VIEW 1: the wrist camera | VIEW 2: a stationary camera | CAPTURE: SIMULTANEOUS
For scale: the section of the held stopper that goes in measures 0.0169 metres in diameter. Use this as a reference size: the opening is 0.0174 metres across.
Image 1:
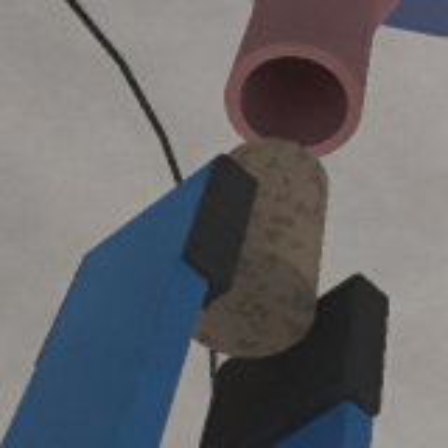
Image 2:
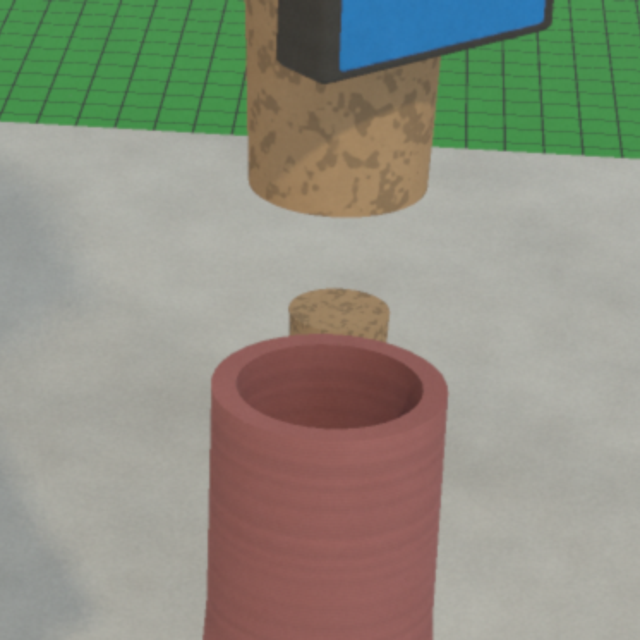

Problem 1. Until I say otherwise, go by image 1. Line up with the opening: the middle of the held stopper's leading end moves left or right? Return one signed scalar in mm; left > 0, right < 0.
0
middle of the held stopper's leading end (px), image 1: (272, 184)
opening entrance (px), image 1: (293, 103)
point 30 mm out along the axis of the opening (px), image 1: (262, 230)
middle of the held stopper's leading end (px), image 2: (338, 182)
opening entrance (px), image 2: (329, 385)
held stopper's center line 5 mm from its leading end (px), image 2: (340, 129)
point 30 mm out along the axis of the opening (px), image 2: (343, 77)
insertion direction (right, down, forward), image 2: [-0.05, 0.87, 0.48]
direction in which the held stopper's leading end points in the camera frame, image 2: [-0.05, 0.87, 0.48]
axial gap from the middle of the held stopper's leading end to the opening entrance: 20 mm
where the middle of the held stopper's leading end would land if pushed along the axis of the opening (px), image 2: (328, 385)
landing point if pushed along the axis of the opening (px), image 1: (293, 103)
